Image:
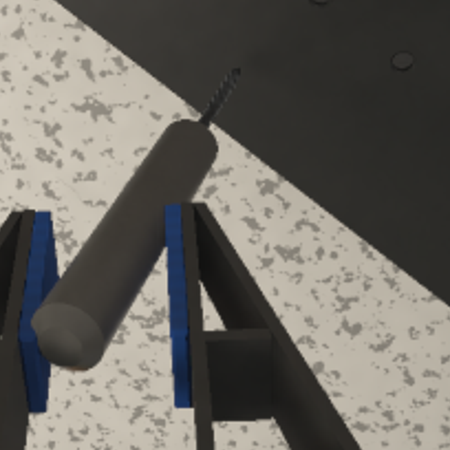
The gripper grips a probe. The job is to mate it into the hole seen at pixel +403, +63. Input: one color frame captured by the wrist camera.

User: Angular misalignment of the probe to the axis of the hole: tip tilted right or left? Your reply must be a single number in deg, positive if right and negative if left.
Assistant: 10

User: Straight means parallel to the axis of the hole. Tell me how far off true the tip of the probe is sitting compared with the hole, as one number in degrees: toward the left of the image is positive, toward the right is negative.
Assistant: -10°

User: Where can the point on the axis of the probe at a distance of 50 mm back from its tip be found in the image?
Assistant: (164, 184)

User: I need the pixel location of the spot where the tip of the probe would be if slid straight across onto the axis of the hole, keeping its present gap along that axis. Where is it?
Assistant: (403, 67)

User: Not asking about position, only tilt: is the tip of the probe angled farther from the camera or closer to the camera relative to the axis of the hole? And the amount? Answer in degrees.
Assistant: Farther, 4 degrees

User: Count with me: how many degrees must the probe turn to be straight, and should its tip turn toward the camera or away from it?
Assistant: 4 degrees, toward the camera.

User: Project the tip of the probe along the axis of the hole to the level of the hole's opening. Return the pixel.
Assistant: (239, 64)

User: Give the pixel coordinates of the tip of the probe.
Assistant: (239, 68)

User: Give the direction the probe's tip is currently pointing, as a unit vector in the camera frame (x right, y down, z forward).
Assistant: [0.35, -0.37, 0.86]
